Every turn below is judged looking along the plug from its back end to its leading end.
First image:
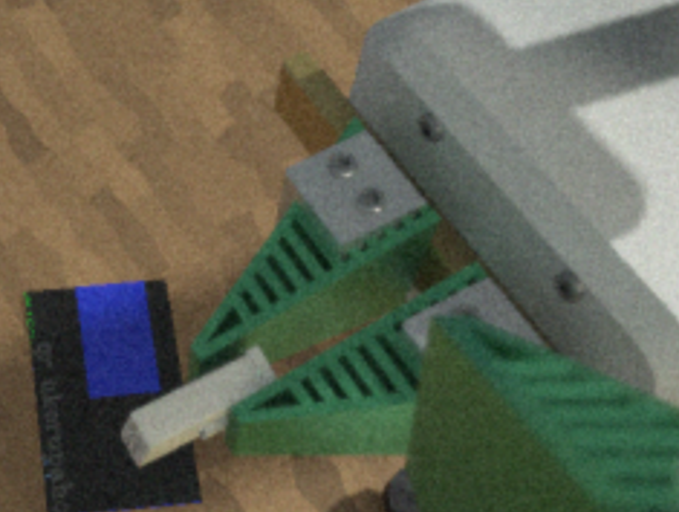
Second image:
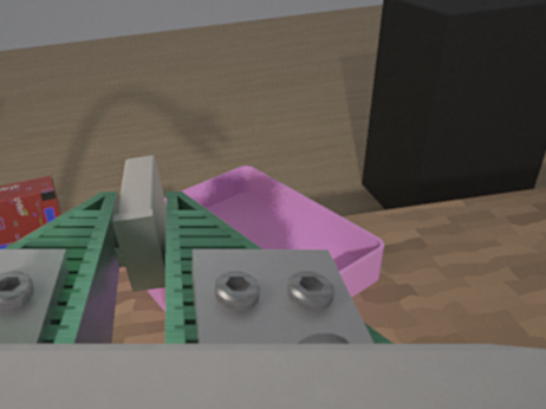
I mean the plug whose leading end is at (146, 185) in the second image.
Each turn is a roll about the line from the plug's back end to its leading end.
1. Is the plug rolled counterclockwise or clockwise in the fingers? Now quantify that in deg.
counterclockwise, 10°
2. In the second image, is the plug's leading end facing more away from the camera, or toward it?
away
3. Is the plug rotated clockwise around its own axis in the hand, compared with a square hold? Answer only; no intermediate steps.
no
